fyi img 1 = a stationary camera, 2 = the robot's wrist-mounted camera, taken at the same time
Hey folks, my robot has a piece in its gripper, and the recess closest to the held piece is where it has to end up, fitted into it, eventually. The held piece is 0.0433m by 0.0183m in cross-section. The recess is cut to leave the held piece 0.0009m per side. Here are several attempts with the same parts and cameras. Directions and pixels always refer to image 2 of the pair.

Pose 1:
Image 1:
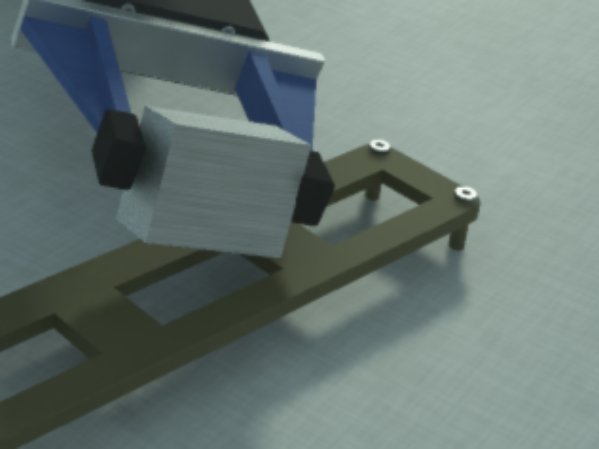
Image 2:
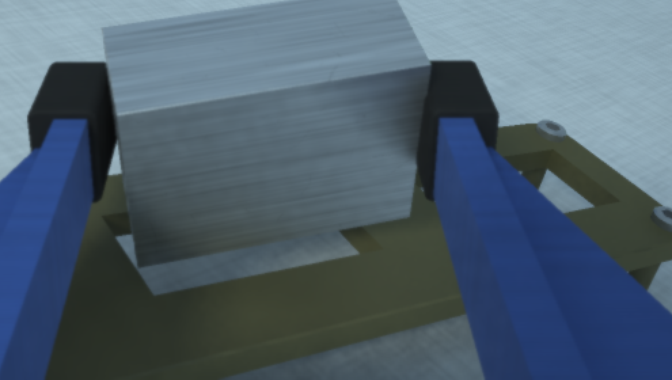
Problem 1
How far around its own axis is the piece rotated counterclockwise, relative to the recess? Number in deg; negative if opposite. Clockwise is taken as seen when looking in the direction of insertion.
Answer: -17
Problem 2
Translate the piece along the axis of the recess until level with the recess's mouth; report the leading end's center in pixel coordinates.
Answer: [249, 247]
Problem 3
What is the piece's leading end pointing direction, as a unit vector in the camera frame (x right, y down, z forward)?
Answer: [0.00, 0.75, 0.66]

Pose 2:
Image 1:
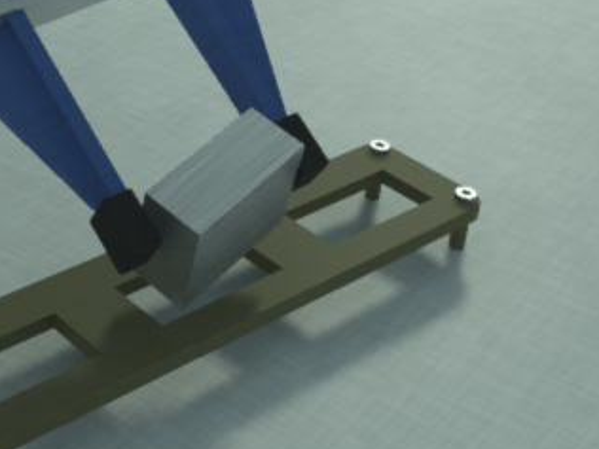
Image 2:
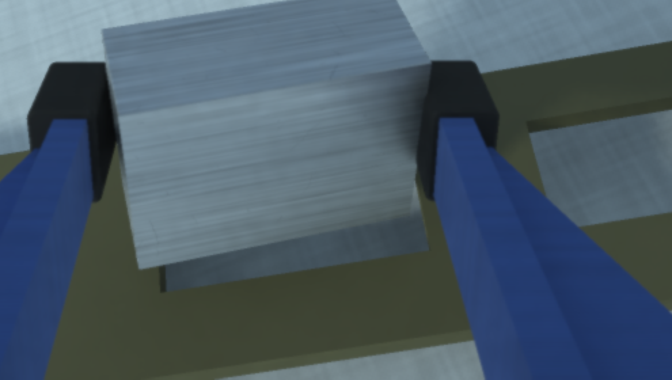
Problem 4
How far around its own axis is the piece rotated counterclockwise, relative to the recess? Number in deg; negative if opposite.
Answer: 9
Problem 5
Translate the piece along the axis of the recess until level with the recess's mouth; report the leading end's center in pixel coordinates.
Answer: [272, 220]
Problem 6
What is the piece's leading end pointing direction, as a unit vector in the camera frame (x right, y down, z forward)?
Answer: [0.00, 0.75, 0.66]

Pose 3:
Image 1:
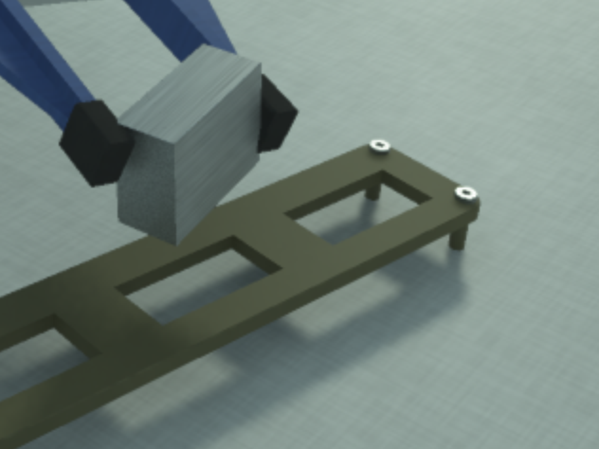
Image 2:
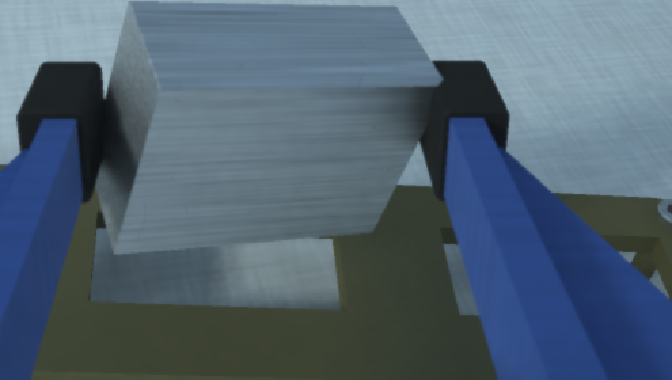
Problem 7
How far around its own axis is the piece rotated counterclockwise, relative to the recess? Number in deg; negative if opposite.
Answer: 16
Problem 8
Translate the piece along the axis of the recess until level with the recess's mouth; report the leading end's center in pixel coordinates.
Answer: [218, 291]
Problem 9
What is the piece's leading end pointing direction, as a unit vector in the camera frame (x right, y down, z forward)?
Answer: [-0.27, 0.75, 0.60]

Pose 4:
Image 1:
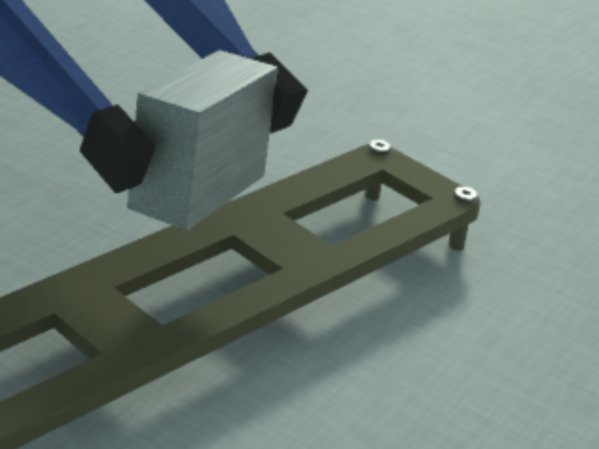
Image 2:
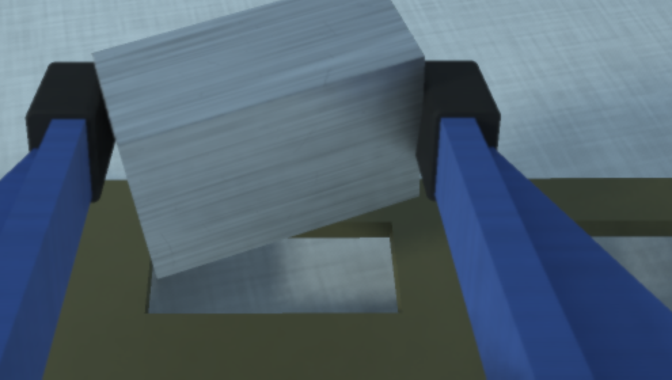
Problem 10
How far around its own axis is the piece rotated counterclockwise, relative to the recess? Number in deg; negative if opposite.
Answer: 17
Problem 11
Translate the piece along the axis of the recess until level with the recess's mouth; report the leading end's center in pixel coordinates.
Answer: [272, 284]
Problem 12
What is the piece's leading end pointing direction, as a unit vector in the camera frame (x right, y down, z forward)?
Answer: [0.08, 0.69, 0.72]

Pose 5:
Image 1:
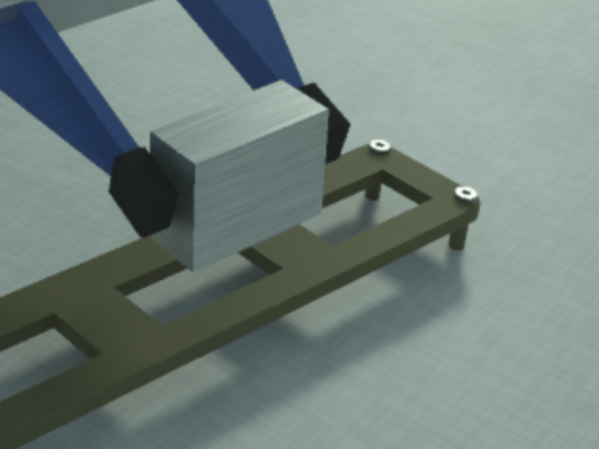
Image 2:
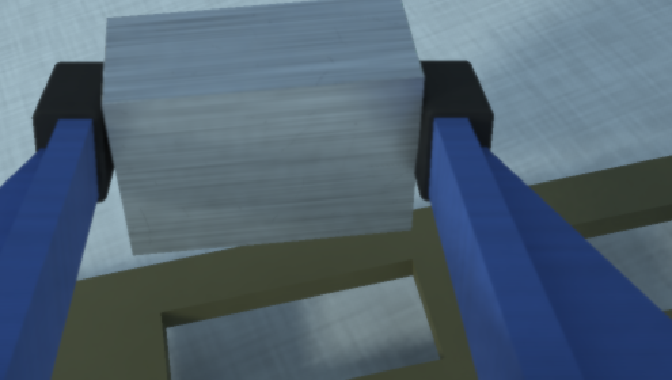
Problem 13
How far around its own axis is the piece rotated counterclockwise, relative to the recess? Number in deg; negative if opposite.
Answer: -4
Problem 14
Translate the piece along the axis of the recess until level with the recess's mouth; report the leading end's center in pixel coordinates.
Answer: [284, 281]
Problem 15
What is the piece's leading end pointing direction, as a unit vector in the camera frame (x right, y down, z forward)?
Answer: [0.04, 0.75, 0.66]
